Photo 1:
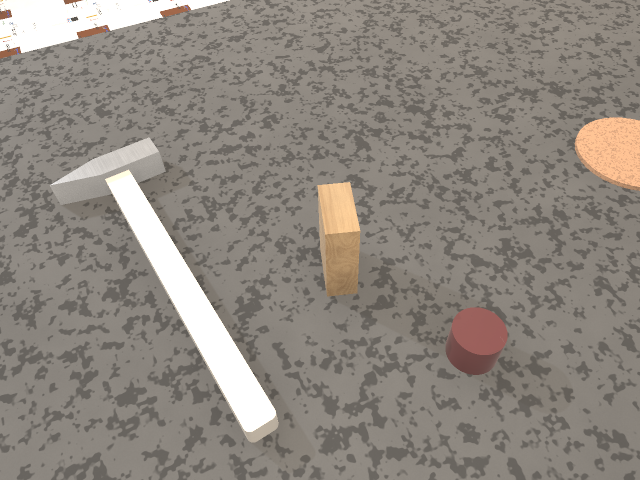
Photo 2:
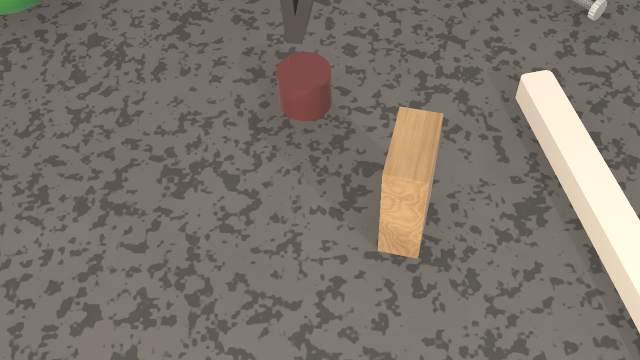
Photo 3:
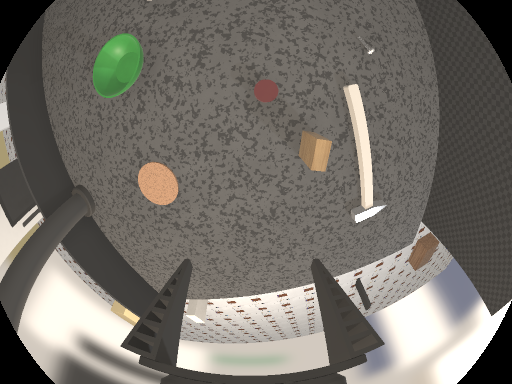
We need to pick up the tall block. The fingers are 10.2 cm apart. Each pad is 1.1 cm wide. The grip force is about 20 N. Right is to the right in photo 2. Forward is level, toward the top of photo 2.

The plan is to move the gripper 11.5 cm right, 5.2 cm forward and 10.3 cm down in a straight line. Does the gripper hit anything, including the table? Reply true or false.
false
